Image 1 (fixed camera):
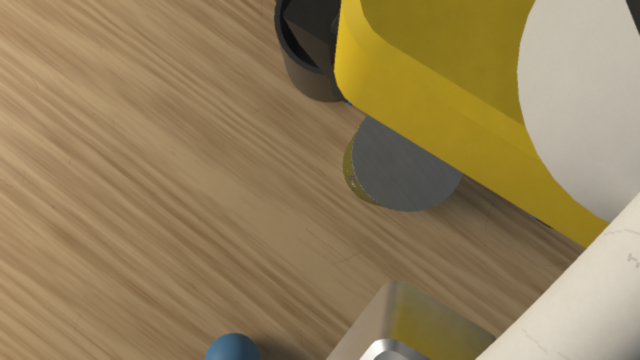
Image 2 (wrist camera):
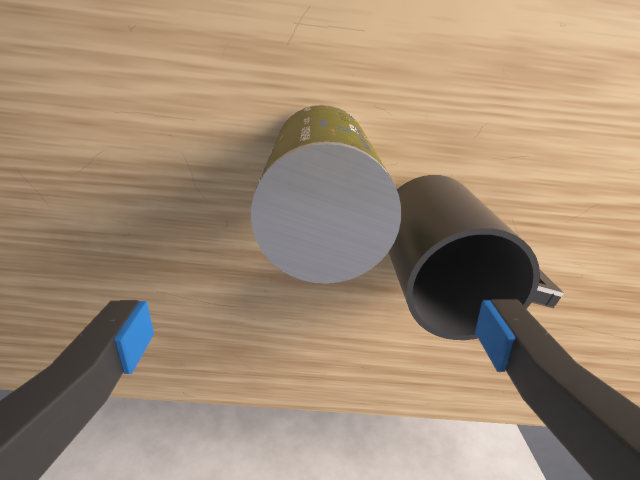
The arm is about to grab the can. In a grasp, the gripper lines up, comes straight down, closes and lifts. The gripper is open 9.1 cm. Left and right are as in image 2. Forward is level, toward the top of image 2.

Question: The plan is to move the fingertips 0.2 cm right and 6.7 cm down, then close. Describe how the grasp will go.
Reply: The fingers miss it, and close on air.

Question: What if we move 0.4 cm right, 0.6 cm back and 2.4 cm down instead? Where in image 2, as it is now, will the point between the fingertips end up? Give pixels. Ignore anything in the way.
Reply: (328, 288)

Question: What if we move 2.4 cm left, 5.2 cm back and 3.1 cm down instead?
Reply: (257, 374)

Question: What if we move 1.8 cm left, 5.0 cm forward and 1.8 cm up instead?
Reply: (215, 153)

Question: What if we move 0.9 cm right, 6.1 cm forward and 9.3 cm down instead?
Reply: (335, 65)

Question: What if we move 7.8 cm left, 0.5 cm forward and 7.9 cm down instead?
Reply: (142, 201)

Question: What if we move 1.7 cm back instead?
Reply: (316, 363)

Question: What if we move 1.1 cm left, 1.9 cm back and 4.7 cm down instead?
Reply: (288, 284)

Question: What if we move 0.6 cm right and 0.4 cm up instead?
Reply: (339, 326)
